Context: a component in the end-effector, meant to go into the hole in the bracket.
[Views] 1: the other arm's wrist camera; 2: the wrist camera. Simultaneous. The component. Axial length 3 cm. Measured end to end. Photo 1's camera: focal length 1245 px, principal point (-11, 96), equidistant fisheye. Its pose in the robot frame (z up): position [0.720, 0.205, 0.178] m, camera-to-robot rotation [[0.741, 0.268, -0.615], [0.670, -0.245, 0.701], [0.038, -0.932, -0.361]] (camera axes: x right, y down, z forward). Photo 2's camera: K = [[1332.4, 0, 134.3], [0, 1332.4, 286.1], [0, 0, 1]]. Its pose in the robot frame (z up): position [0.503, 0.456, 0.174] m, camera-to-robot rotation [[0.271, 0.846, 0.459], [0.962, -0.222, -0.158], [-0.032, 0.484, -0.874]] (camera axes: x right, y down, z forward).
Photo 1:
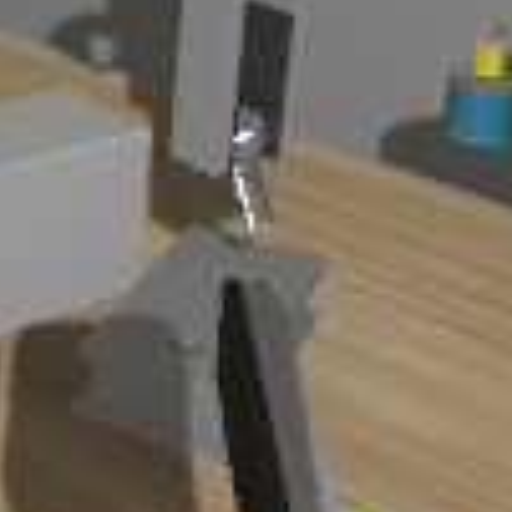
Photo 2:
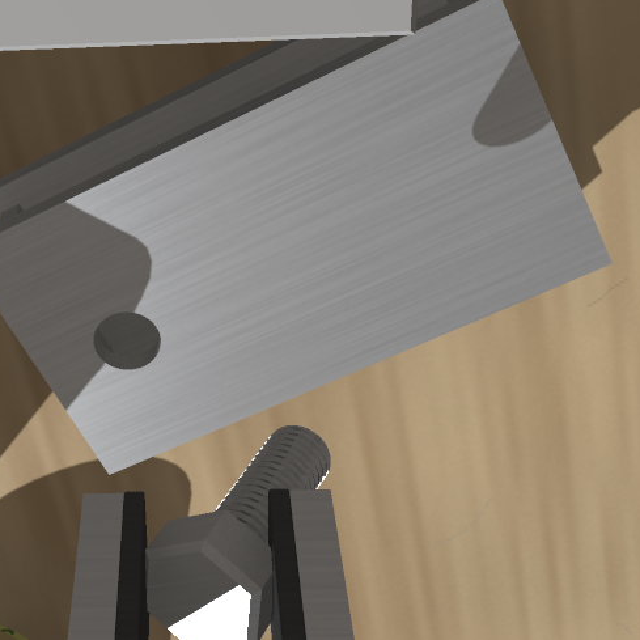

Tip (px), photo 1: (259, 220)
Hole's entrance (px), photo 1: (185, 345)
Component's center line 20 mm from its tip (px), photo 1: (241, 156)
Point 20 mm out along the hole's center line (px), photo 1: (195, 272)
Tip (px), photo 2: (299, 453)
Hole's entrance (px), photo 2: (127, 341)
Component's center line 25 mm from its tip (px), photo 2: (216, 575)
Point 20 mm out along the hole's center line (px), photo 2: (121, 426)
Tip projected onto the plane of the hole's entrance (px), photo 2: (284, 332)
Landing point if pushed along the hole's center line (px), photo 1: (245, 318)
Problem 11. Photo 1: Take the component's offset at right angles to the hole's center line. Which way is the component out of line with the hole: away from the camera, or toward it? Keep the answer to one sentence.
It is out of line away from the camera.
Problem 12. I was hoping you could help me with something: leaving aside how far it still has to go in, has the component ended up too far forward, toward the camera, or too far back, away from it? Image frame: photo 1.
back
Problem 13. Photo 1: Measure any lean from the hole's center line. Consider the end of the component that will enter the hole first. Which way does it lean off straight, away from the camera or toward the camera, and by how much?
Away from the camera, 16°
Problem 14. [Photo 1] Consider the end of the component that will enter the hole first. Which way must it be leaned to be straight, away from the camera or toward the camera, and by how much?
Toward the camera, 16°
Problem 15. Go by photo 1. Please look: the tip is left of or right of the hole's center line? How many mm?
Right, 13.6 mm
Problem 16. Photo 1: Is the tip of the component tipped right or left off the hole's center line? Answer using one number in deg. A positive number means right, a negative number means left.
19
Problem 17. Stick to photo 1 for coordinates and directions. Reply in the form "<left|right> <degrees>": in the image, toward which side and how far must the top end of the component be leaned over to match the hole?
right 19
